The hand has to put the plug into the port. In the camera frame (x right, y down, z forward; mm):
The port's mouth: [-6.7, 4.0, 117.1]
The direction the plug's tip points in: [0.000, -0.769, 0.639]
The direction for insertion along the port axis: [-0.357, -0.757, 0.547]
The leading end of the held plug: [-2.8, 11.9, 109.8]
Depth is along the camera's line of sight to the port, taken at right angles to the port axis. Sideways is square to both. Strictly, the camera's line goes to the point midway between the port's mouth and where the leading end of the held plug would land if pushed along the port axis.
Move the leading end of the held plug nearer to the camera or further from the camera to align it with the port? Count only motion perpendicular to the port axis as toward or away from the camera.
further

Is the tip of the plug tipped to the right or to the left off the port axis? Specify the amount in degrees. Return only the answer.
right, 20°

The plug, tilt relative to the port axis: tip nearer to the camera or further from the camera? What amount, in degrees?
further, 8°
